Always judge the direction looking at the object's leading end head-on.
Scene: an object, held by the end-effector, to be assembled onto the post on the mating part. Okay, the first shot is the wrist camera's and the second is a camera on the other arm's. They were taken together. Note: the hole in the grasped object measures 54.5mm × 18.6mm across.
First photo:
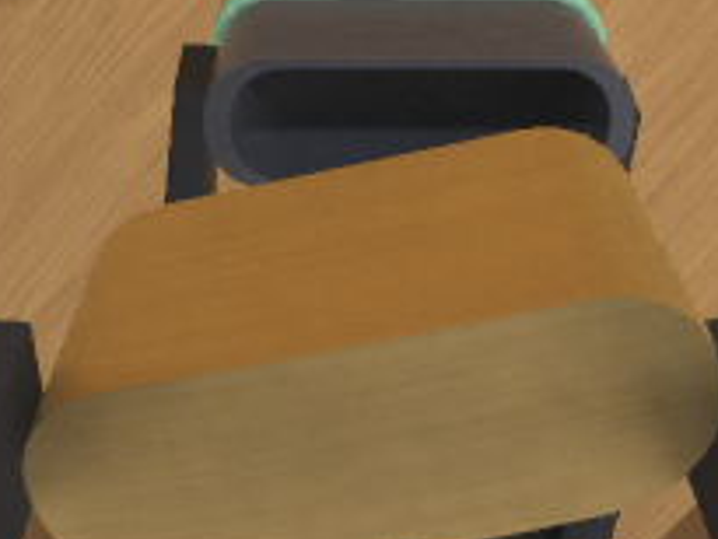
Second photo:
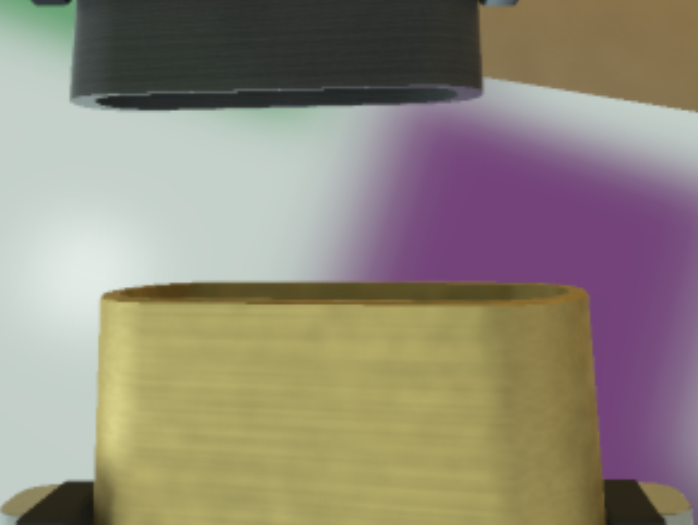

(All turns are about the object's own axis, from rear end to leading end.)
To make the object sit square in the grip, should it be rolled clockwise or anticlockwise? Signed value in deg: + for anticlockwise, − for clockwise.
+13
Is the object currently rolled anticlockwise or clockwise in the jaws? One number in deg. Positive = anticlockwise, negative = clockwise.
-13
